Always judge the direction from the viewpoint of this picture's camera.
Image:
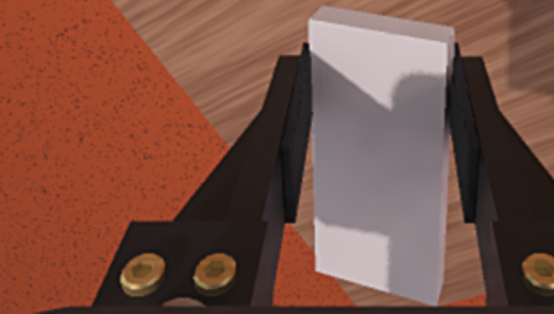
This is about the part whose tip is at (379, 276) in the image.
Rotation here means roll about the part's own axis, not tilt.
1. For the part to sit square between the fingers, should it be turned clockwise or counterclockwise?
Counterclockwise
